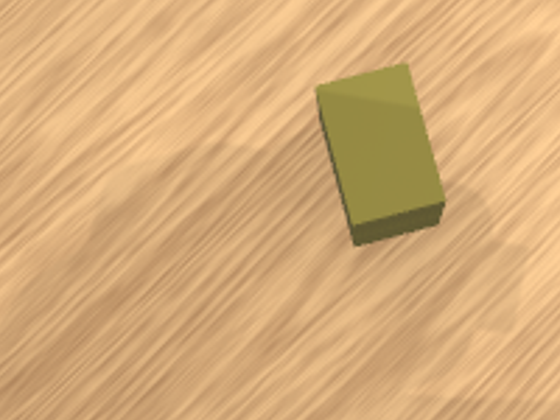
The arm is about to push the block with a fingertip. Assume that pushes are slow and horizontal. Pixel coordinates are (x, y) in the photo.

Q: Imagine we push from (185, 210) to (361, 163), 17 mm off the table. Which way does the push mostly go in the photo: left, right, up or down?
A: right

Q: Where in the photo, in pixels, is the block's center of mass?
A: (379, 158)

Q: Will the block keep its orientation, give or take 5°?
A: Yes
